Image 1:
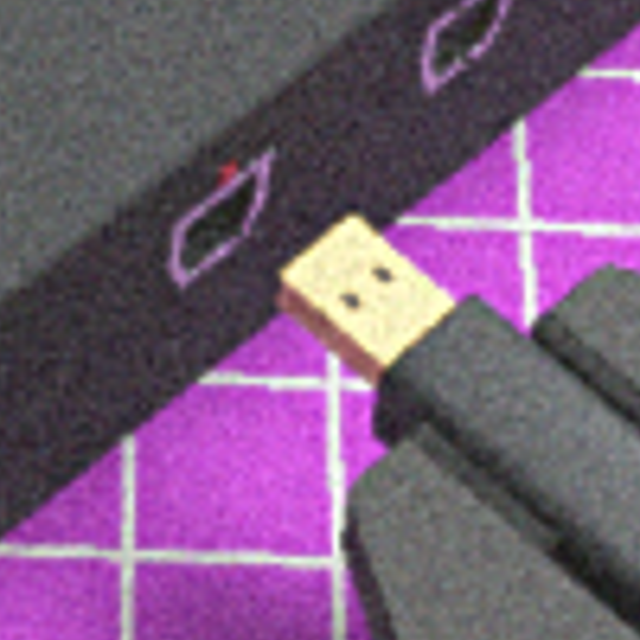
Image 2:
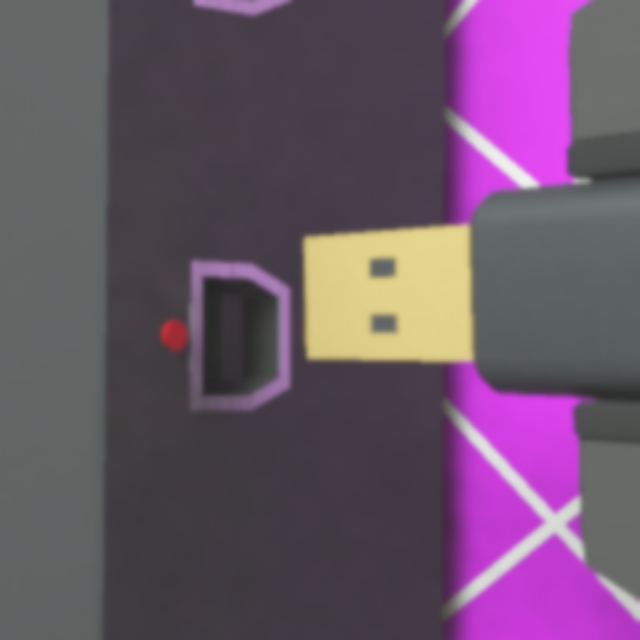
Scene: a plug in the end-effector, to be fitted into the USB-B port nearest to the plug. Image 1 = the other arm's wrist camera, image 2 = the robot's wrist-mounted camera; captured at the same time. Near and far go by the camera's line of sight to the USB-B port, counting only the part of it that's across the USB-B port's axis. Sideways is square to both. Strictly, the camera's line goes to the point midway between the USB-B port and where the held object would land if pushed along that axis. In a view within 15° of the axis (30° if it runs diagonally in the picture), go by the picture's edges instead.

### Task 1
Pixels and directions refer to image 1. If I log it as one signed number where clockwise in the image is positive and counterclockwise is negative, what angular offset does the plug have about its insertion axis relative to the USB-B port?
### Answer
-2.8°

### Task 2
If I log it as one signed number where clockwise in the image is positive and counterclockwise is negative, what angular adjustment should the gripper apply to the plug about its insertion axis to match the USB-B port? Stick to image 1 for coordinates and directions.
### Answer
2.8°

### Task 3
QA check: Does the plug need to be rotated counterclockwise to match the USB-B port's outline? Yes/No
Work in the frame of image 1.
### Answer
No

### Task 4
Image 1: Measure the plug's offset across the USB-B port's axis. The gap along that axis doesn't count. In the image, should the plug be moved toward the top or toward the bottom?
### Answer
Bottom

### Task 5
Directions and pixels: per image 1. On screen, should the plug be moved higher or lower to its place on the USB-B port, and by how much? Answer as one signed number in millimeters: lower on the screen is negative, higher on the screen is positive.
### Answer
-2 mm

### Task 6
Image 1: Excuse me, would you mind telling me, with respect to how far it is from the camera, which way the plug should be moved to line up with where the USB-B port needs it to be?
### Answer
Nearer the camera
